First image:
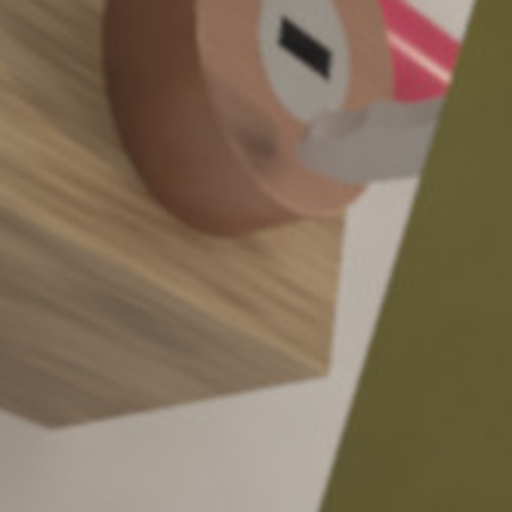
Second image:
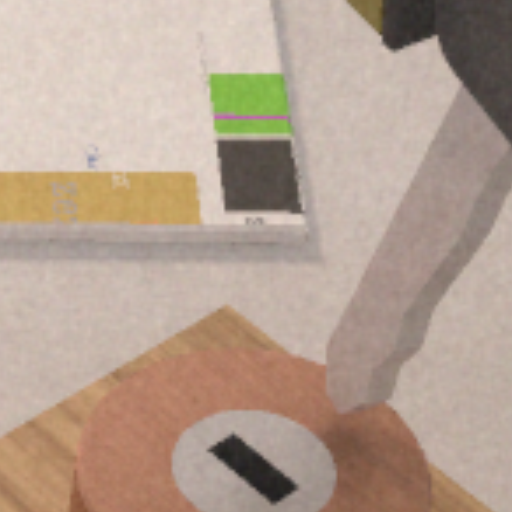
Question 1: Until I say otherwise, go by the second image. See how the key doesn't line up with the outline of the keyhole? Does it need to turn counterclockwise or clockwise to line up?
counterclockwise

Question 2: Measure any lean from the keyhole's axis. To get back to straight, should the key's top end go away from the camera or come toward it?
Toward

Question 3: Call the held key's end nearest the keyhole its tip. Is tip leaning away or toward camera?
toward

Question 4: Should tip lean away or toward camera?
away

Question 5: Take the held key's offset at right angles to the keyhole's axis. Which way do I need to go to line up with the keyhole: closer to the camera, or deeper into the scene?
Closer to the camera.

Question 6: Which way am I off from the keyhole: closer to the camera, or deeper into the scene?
Deeper into the scene.

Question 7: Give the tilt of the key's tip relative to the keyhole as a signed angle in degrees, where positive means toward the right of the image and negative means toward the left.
-10.0°

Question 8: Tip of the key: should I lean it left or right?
Right.

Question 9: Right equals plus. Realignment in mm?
-6.1 mm

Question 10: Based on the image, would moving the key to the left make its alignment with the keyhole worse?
No

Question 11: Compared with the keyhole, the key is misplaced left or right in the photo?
Right
